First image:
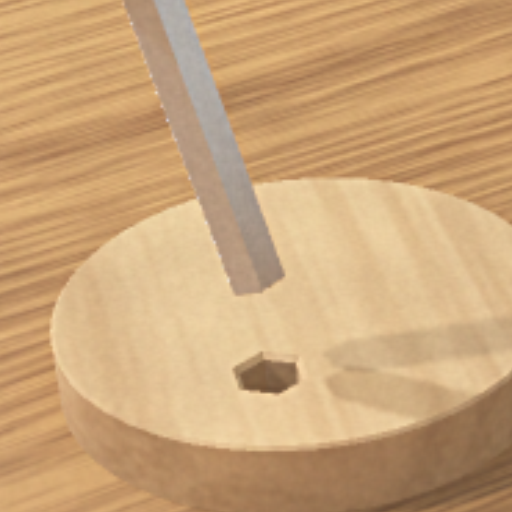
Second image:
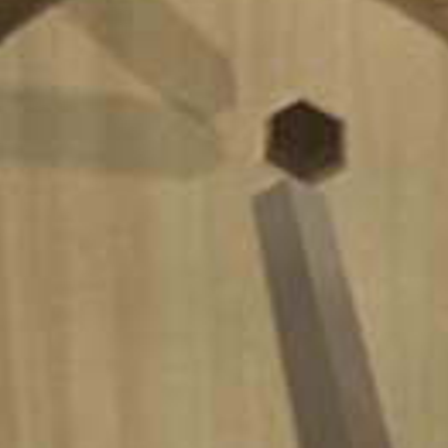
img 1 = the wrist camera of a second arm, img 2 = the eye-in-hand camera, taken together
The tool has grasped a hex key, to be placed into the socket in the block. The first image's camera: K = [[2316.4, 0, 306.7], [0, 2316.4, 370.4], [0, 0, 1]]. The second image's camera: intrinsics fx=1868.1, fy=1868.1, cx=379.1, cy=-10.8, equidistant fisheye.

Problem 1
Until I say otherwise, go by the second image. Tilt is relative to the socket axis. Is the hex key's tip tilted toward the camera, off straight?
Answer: Yes.
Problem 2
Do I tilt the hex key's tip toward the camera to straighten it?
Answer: No.
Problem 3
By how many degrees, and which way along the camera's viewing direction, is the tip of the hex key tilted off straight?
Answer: 6.7° toward the camera
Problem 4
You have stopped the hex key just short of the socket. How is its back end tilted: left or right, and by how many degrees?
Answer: Right, 14.7°
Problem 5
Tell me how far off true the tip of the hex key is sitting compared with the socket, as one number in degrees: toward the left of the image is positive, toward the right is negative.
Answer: 14.7°
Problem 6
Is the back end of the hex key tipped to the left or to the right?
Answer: right
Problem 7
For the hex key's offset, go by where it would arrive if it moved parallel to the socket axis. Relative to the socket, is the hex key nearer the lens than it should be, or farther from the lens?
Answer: Farther
